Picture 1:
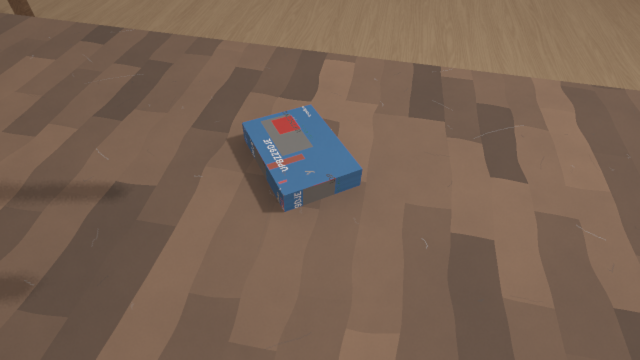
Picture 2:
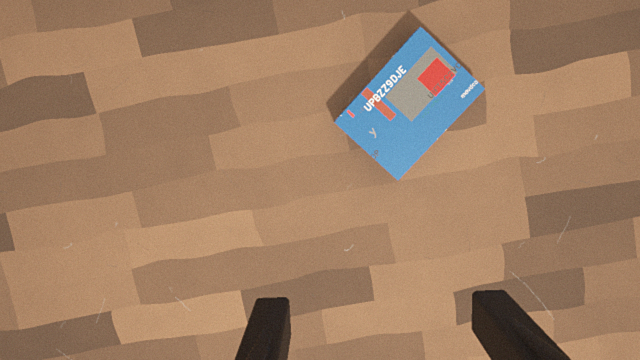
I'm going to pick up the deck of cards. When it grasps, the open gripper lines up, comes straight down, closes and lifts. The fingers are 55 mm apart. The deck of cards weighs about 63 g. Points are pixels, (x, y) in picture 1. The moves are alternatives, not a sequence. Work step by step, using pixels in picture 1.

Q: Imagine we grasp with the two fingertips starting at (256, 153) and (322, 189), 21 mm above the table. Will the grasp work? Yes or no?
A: Way in: clear.
Between the pads: nothing. They close 5 mm short of it.
Answer: No

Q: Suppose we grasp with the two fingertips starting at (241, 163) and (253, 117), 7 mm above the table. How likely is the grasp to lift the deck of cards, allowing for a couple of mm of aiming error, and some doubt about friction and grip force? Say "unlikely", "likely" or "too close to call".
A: Way in: clear.
The fingers overlap it by 9 mm from their tips.
They meet a corner or a slope.
That's too steep for friction to hold.
Answer: unlikely
